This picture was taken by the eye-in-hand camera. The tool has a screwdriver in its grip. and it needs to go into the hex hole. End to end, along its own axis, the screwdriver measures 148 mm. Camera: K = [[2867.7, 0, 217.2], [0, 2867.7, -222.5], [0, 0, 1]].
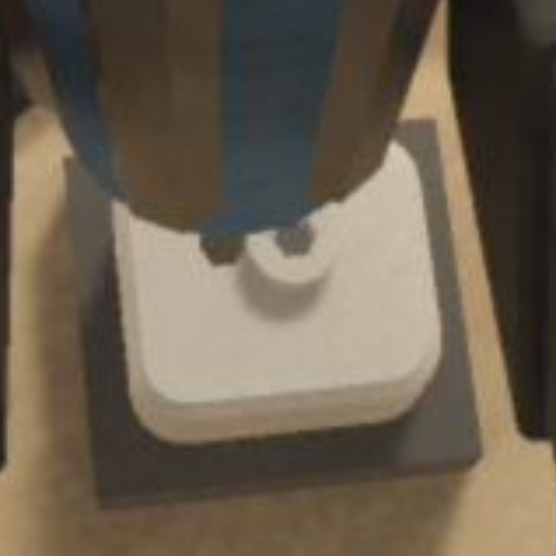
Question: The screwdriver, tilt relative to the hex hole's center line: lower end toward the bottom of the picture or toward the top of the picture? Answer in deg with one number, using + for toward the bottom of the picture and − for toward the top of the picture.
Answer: -4
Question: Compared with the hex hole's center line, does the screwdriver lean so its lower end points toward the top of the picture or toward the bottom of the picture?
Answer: Up
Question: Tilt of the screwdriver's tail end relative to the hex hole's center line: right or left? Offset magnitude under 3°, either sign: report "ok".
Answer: ok
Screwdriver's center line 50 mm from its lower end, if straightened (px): (241, 88)
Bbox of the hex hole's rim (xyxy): [273, 217, 315, 257]
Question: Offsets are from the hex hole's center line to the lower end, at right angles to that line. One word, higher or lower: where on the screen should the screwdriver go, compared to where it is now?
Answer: higher
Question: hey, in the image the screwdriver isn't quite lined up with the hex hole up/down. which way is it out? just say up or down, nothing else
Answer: down
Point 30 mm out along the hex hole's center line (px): (311, 165)
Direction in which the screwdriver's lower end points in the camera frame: [0.00, 0.29, 0.96]
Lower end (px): (222, 246)
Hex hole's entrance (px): (294, 237)
